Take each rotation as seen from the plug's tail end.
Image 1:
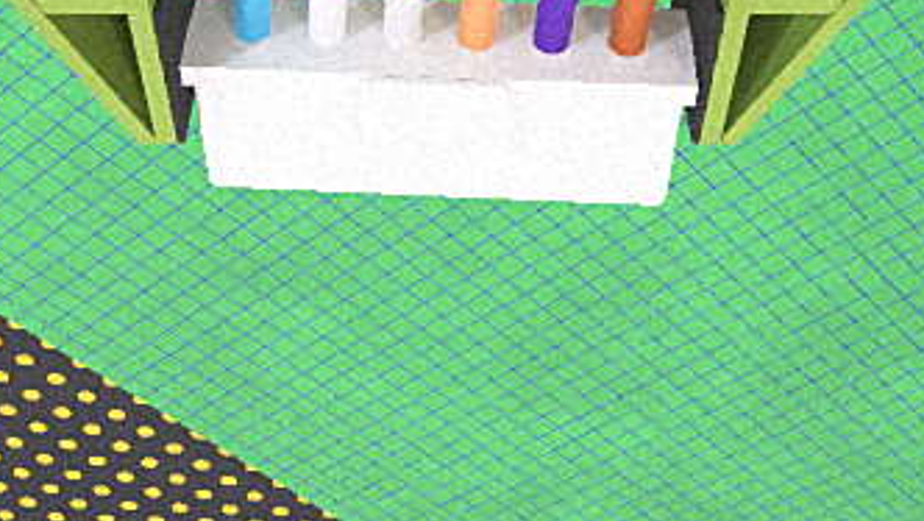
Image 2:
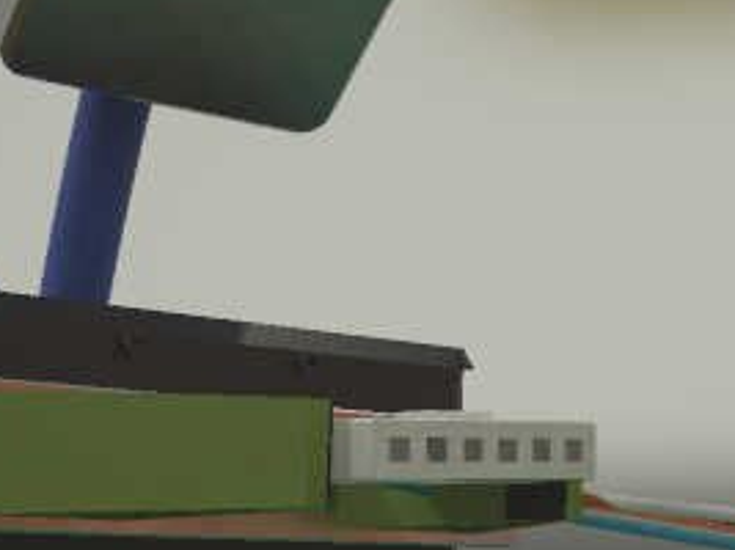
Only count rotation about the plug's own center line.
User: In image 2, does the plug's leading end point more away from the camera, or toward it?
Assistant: toward
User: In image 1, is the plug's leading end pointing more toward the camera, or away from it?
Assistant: away
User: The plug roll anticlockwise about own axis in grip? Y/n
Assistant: no
